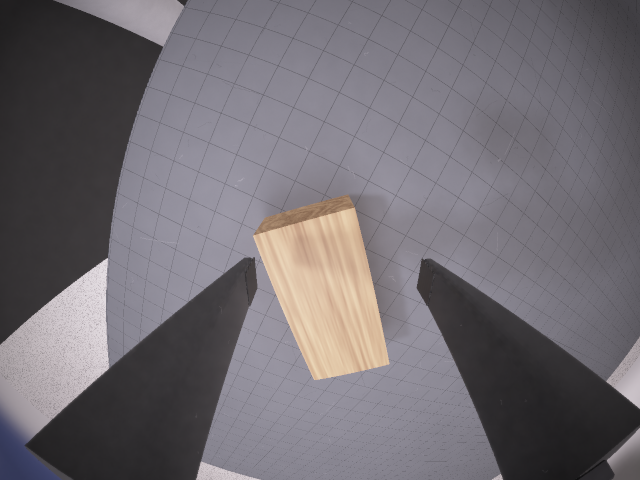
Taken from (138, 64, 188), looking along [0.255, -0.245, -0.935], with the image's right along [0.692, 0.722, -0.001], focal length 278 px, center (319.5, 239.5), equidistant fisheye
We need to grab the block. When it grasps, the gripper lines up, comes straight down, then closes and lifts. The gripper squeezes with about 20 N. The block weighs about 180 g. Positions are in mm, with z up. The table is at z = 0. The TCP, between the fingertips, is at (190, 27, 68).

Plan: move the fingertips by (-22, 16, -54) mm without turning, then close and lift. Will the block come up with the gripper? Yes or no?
No

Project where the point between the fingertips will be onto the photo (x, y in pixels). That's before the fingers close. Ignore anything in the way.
(329, 197)

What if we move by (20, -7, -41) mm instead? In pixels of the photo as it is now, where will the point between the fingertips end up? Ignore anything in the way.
(347, 270)

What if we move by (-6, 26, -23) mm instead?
(364, 218)

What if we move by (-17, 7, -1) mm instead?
(326, 240)

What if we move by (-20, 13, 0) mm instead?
(330, 228)
